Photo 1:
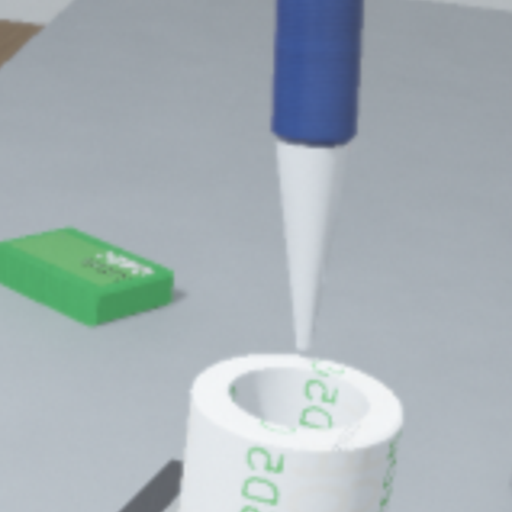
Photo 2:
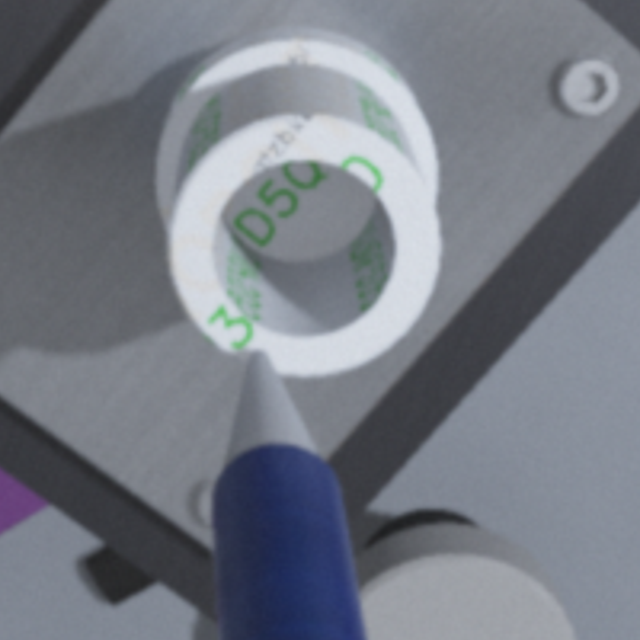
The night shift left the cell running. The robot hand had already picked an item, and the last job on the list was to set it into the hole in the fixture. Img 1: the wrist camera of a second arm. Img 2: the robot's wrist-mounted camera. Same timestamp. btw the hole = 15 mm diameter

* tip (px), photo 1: (304, 347)
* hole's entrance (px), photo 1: (298, 397)
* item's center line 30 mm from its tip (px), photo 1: (316, 74)
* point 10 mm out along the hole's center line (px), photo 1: (310, 308)
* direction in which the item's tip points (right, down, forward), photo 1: [-0.05, 0.96, 0.27]
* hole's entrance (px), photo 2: (304, 249)
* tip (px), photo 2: (258, 357)
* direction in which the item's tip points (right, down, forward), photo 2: [-0.11, -0.42, 0.90]
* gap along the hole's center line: 1.6 mm
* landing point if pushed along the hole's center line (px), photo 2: (258, 351)
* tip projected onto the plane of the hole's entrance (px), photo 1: (302, 361)
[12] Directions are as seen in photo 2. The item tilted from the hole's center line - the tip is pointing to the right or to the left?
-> left
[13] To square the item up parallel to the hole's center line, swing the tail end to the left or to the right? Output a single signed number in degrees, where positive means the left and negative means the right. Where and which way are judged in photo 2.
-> 2
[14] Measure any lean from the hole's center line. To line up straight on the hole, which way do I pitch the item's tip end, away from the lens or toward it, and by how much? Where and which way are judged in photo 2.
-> Away from the lens, 6°
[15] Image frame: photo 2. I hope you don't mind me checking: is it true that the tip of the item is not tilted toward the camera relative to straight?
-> No
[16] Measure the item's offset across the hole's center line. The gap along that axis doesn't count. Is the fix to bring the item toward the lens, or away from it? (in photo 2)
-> Toward the lens, 8.4 mm.
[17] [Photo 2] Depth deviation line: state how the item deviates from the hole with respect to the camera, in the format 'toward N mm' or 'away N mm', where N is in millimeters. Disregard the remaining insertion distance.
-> away 8.4 mm
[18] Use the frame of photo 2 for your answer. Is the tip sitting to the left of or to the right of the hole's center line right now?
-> left
